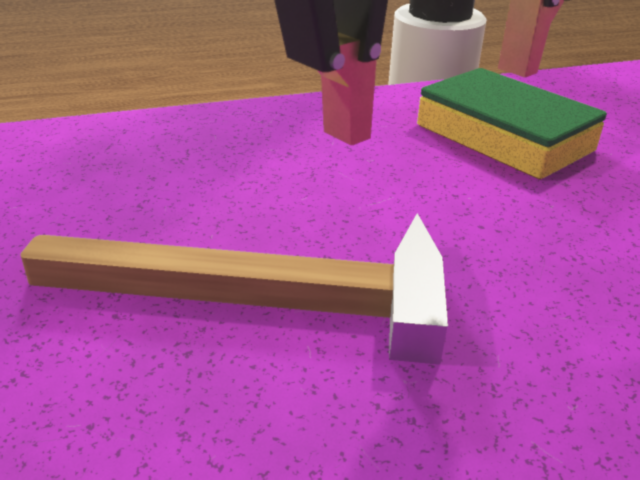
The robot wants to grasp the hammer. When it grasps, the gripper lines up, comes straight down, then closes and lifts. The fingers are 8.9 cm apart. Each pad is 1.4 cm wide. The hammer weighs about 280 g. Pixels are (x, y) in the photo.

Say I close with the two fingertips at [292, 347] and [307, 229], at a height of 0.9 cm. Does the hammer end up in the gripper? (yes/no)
yes
